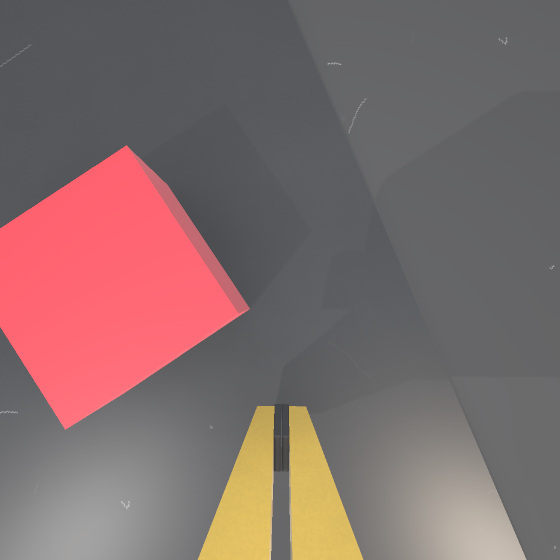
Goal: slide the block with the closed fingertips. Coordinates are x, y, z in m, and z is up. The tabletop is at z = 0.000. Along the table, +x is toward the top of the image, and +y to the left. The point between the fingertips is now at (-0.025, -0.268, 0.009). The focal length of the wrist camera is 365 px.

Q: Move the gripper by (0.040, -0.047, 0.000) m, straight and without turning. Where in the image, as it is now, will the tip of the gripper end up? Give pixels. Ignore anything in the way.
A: (431, 292)

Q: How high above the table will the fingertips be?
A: 0.009 m

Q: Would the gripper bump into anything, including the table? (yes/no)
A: no

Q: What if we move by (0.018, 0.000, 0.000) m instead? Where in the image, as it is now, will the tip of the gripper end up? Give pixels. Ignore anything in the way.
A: (281, 361)
